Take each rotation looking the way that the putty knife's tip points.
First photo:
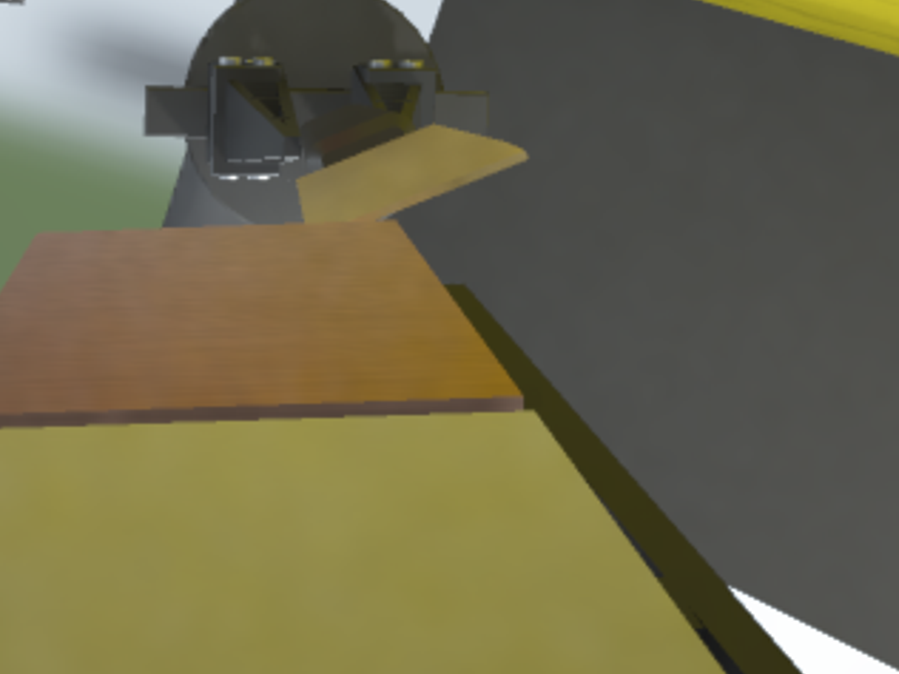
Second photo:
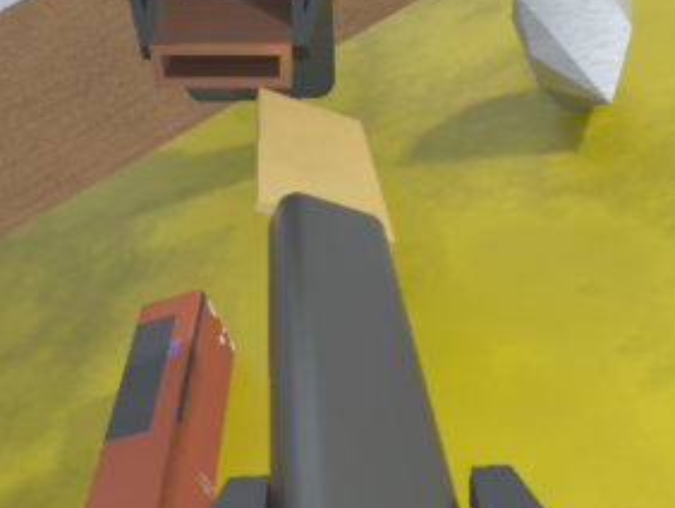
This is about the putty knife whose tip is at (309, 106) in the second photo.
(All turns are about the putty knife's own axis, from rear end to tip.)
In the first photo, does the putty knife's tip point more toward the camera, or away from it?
toward

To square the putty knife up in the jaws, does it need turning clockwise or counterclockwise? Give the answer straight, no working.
counterclockwise
